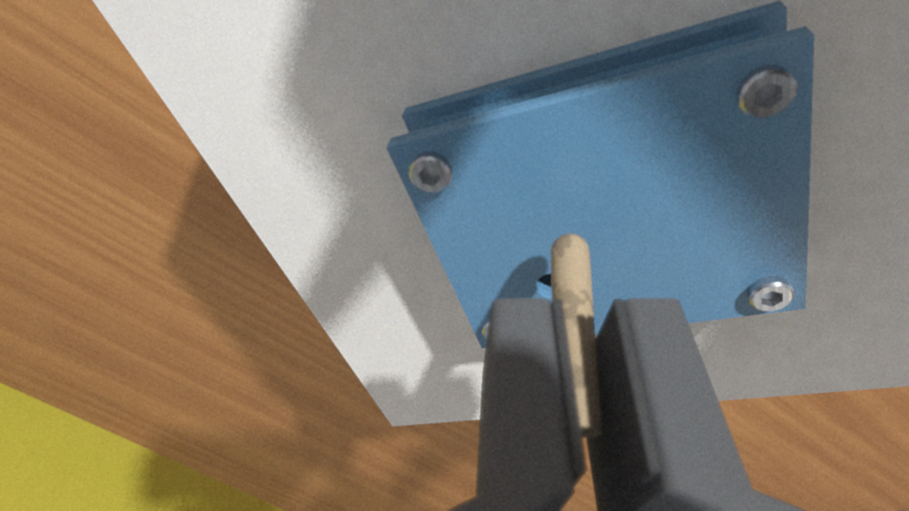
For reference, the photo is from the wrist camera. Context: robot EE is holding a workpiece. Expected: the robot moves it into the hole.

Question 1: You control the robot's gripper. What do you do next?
Swing the workpiece's rear end 2 deg left and 18 deg closer to the camera, pivoting on its tip. Shift the workpiece 2 mm left and 15 mm farther from the camera. Then guide it straight in.
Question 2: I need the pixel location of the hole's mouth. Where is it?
(553, 286)
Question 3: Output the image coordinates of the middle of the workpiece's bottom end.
(569, 237)
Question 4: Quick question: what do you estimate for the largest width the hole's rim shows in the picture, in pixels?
36 px
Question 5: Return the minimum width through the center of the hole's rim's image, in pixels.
26 px
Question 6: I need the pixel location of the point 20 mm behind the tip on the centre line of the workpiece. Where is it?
(575, 360)
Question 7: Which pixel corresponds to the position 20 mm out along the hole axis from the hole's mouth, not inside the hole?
(551, 377)
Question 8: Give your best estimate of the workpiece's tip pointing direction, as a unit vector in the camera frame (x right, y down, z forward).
[0.07, -0.85, 0.52]
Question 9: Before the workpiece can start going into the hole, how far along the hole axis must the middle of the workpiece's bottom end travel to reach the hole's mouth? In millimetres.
5 mm
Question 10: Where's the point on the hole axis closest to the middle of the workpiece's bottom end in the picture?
(553, 305)
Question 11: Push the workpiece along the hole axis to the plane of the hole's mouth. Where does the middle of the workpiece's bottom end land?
(568, 218)
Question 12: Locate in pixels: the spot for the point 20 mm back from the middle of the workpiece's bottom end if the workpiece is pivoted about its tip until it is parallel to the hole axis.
(570, 334)
